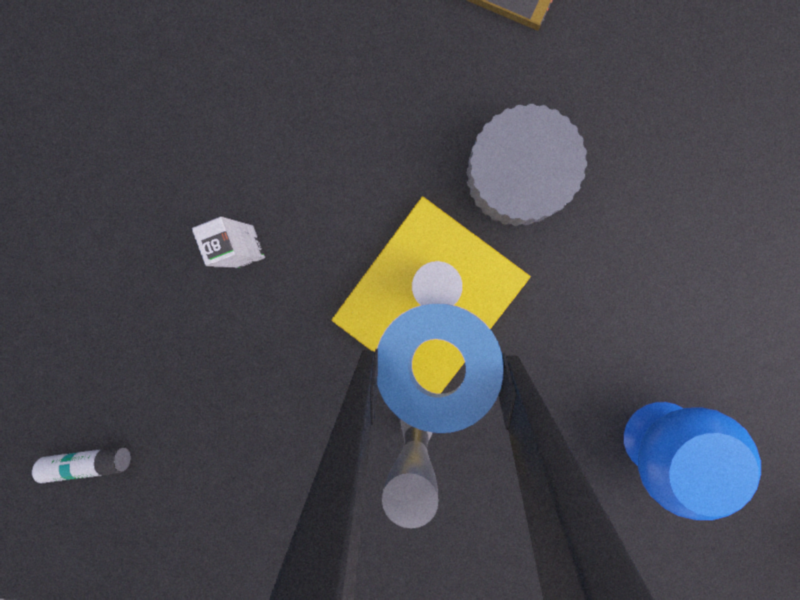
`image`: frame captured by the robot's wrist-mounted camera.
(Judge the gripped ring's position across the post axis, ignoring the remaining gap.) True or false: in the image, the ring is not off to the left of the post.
True
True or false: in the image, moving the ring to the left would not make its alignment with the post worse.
True
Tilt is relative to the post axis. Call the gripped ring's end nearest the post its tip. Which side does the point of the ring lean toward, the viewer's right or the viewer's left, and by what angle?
The viewer's right, 9°
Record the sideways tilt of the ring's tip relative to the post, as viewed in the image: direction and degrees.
Right, 9°
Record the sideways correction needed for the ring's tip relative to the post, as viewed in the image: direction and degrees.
Left, 9°
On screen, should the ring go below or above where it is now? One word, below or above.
above
